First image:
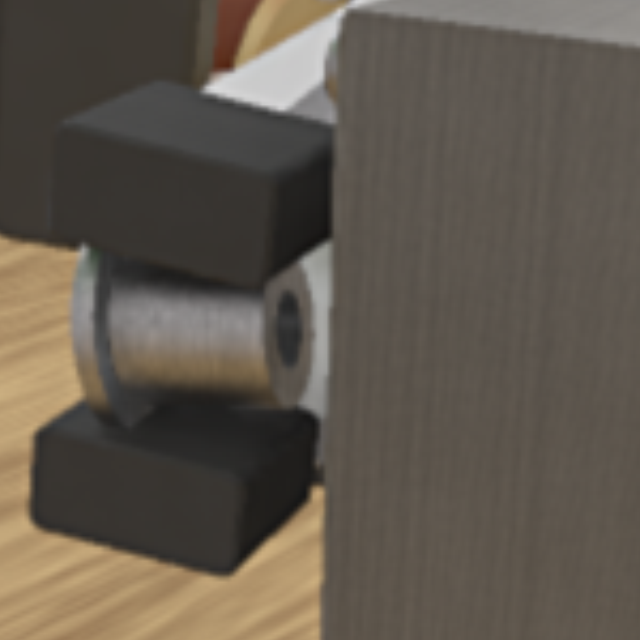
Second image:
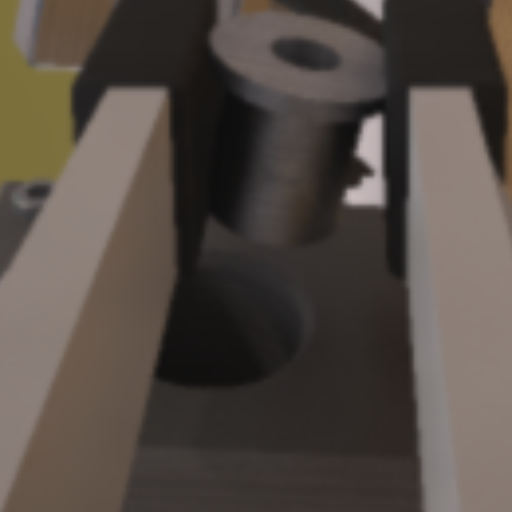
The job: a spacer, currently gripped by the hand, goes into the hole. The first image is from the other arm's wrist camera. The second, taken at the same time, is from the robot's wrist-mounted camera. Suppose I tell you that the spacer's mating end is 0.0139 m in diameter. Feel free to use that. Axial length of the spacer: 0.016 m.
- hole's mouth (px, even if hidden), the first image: (400, 274)
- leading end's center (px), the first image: (289, 329)
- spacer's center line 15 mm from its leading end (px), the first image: (129, 326)
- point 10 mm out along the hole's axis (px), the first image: (294, 259)
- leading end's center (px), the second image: (271, 204)
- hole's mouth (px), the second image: (211, 313)
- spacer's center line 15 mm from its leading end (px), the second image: (303, 66)
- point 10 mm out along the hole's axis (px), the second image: (219, 220)
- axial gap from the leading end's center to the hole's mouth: 8.3 mm
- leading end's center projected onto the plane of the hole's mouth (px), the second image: (264, 277)
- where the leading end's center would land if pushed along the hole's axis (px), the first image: (378, 342)
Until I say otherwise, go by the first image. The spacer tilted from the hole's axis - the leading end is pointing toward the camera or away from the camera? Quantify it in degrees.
toward, 1 degree
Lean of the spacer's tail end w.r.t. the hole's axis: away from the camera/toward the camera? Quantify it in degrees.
away, 1 degree
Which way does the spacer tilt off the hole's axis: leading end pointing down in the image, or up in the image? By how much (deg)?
up, 7 degrees
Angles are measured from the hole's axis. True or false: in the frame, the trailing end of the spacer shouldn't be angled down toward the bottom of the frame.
True
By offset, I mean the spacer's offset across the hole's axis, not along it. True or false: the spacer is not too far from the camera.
True
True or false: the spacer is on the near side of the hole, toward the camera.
True
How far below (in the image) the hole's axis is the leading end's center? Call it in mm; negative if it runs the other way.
+6.2
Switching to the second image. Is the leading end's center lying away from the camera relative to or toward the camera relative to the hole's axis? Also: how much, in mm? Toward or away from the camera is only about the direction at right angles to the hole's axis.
away, 6.0 mm
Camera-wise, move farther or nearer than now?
Nearer
